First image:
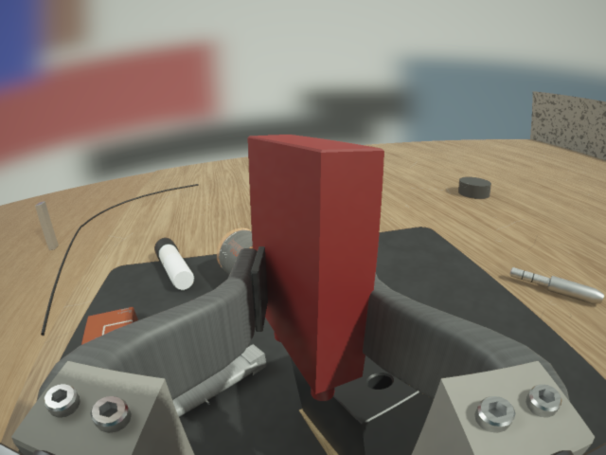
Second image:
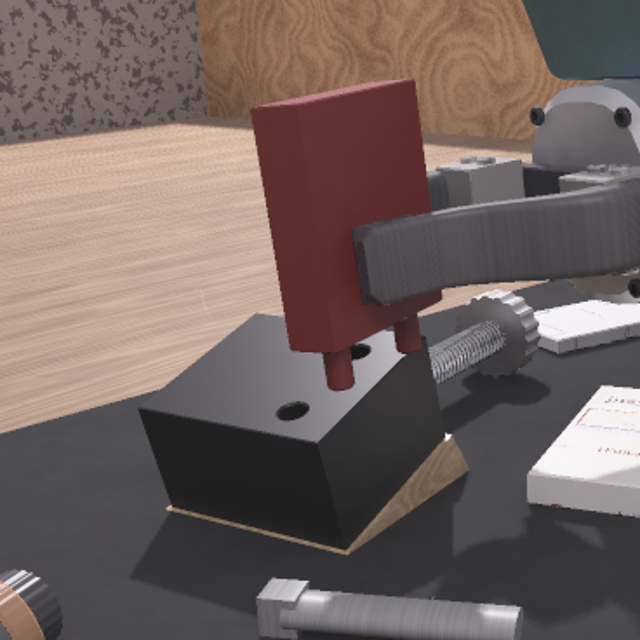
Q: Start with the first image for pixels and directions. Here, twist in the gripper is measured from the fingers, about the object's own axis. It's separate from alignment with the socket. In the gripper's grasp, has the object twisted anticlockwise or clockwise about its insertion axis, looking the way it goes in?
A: Anticlockwise
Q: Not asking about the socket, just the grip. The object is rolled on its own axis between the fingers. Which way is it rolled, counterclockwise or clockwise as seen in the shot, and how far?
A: Counterclockwise, 25°
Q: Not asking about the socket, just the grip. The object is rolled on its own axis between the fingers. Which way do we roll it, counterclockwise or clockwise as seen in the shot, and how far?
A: Clockwise, 25°
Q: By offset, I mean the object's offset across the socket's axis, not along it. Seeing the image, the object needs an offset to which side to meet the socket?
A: The right
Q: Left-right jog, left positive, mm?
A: -16.5 mm
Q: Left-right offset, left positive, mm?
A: 16.5 mm
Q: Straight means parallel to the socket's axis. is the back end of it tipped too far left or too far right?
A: right
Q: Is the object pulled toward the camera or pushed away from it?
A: pulled
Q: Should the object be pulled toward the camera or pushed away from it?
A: pushed
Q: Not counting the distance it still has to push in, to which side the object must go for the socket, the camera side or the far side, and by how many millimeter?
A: To the far side, 6.0 mm.
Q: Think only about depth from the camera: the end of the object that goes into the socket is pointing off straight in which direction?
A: Away from the camera
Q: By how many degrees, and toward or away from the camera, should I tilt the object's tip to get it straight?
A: 10 degrees, toward the camera.
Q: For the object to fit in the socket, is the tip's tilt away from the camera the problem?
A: Yes
